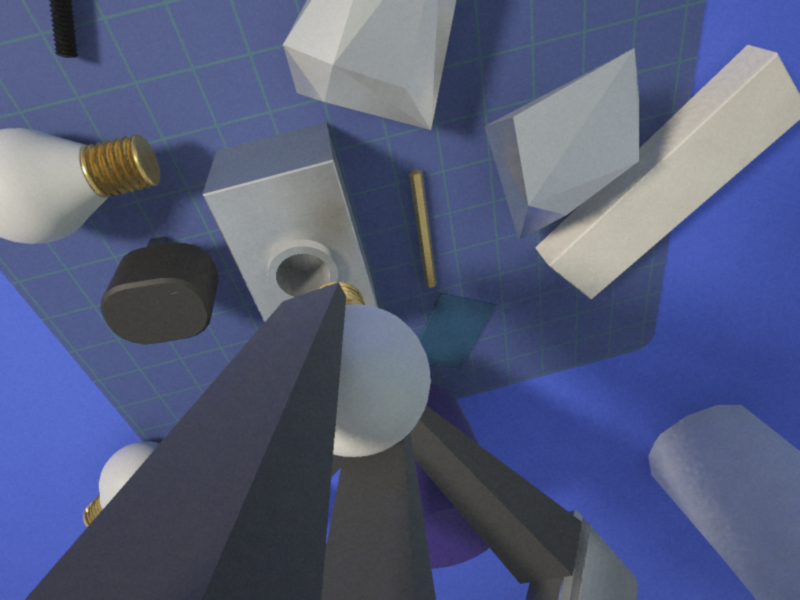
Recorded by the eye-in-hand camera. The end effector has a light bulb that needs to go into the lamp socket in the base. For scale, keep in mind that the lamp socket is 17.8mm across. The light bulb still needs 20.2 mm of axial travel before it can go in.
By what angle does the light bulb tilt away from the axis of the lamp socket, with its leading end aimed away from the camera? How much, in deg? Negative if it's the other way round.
+9
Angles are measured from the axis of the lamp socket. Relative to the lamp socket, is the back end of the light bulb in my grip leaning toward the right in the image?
Yes
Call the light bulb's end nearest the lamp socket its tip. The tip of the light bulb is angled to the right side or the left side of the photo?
It is angled to the left side.
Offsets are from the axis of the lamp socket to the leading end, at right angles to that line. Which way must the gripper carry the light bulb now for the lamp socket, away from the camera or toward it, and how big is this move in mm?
Away from the camera, 1.9 mm.
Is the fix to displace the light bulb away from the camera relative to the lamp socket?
Yes
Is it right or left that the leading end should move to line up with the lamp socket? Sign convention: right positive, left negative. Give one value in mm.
-9.7
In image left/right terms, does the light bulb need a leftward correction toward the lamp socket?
Yes
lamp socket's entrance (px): (303, 276)
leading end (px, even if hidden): (336, 305)
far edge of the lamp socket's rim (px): (305, 297)
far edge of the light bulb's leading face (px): (337, 327)
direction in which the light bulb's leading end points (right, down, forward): [-0.23, -0.45, 0.87]
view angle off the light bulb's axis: 28°
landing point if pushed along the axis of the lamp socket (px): (332, 269)
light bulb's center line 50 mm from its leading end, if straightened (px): (352, 437)
